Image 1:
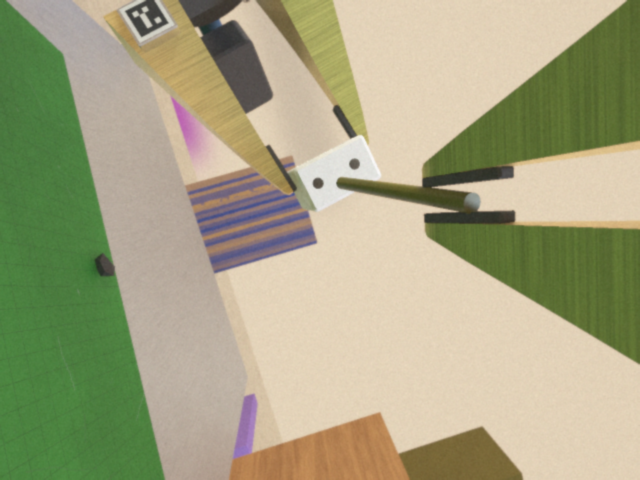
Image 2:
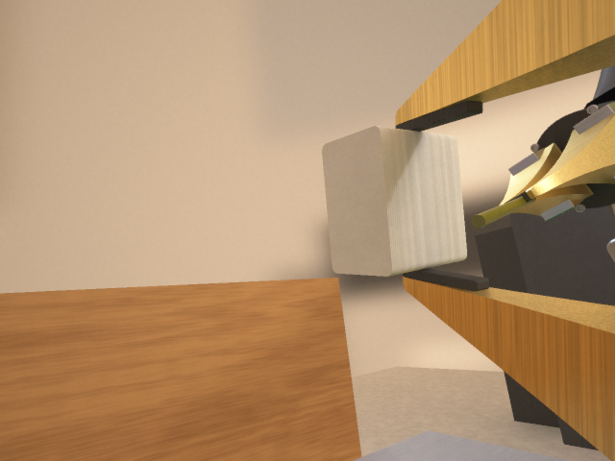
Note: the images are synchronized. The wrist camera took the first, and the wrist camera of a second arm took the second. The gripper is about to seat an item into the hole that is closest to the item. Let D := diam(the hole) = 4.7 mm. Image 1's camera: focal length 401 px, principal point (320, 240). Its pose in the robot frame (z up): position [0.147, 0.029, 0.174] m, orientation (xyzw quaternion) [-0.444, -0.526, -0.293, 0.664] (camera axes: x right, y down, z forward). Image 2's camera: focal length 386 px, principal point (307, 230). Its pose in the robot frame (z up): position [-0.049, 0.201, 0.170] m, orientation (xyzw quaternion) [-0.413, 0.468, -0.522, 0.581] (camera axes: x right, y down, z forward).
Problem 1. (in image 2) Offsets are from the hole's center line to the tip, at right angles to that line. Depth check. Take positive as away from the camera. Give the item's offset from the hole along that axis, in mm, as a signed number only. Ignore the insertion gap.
+1.8

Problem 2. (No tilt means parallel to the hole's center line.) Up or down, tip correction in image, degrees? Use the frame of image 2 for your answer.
Up 7°

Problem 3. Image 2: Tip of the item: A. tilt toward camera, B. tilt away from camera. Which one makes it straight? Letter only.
B

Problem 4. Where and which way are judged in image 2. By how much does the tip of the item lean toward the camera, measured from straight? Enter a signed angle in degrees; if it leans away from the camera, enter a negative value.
9°
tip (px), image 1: (341, 182)
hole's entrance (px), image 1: (318, 183)
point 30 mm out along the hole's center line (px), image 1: (336, 180)
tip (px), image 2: (478, 221)
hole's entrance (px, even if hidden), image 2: (436, 235)
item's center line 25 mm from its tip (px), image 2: (502, 210)
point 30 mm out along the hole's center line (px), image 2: (492, 228)
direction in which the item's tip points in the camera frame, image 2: [-0.68, 0.18, -0.71]
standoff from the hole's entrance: 25.3 mm
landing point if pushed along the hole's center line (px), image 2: (429, 226)
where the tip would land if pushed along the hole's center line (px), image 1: (326, 184)

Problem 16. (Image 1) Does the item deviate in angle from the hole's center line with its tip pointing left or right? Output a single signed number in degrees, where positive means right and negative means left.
-10
